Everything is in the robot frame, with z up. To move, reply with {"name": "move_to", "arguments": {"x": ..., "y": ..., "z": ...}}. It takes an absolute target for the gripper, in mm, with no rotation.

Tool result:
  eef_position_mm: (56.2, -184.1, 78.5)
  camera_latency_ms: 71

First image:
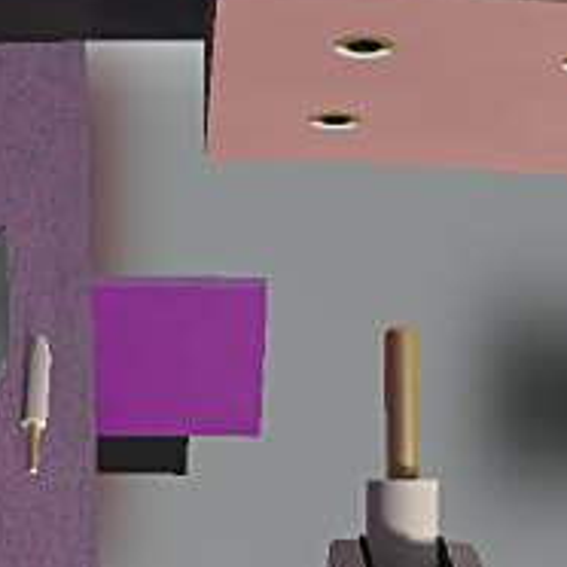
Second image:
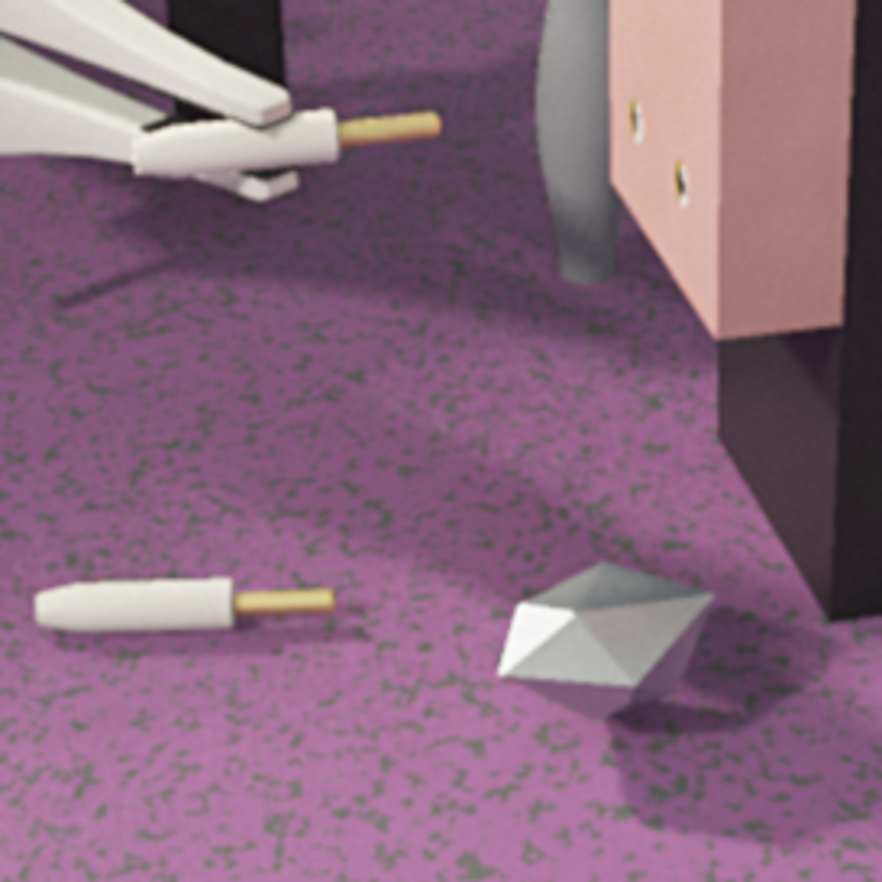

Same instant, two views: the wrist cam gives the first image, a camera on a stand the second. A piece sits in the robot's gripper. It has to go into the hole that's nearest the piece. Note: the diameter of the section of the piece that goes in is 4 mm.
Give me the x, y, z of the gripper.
(56.2, -184.1, 78.5)
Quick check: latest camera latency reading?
71 ms
